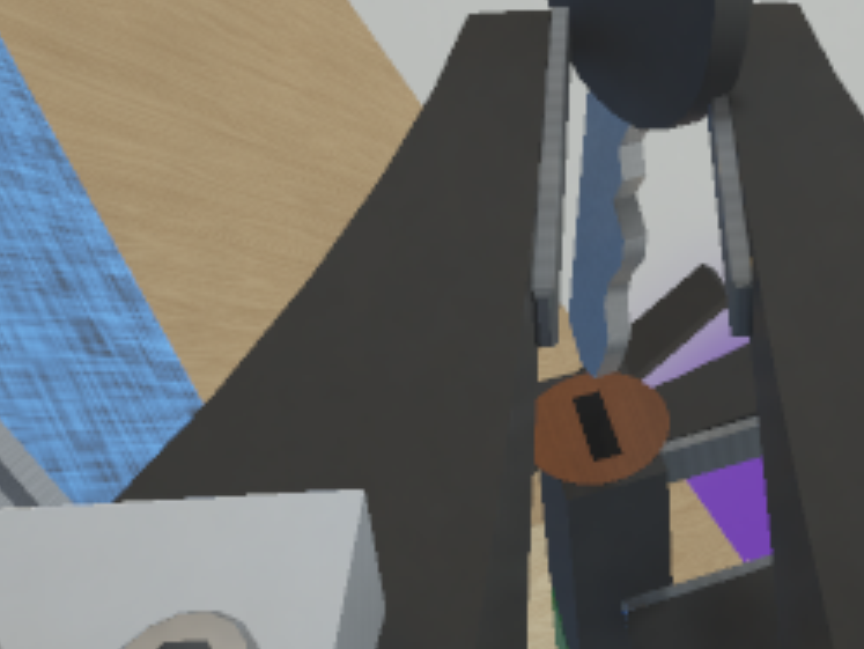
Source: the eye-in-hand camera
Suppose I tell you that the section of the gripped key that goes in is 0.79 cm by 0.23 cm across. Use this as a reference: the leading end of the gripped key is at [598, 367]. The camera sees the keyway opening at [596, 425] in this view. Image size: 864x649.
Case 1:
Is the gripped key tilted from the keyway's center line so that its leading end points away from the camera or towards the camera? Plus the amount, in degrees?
4° towards
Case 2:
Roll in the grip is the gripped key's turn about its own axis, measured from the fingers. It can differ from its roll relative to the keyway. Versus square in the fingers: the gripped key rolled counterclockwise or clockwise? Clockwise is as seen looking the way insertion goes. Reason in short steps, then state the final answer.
Across its leading end, its midline runs from [587, 371] to [609, 363]
Square in the fingers, that would run from [585, 366] to [611, 367]
So it's rolled about 31° counterclockwise
=> Counterclockwise
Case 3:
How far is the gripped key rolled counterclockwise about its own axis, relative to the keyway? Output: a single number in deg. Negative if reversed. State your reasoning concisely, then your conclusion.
Across its leading end, its midline runs from [587, 371] to [609, 363]
Matched to the keyway, that would run from [586, 368] to [611, 365]
So it's rolled about 15° counterclockwise
=> +15
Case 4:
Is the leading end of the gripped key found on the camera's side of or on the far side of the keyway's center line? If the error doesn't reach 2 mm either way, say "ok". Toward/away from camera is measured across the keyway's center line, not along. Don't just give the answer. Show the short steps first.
Leading end at [598, 367], keyway at [596, 425]
Gap along the axis ≈ 10.7 mm
Pushed straight in, it lands at [604, 454]
Its miss has a component of 29.1 px towards the camera
Scale that way ≈ 8.18 px/mm
Offset = 29.1 / 8.18 = 3.6 mm
=> Camera's side
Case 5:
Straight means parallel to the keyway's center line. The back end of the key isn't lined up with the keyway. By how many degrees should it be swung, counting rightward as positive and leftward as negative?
-8°
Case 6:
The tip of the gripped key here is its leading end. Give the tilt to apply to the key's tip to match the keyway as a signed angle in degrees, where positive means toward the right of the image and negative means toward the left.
+8°
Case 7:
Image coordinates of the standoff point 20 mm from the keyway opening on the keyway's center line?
[585, 259]
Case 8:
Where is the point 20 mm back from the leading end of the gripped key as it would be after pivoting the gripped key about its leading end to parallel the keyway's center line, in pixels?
[586, 184]
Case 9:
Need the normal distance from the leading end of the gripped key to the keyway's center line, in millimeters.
3.6
